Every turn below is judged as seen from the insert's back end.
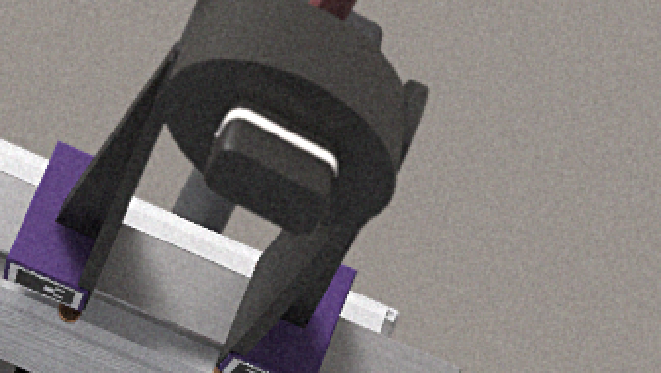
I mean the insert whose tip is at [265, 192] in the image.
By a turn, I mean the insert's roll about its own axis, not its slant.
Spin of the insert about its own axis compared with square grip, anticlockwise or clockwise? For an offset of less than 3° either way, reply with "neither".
Anticlockwise
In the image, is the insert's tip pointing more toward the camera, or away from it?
Toward
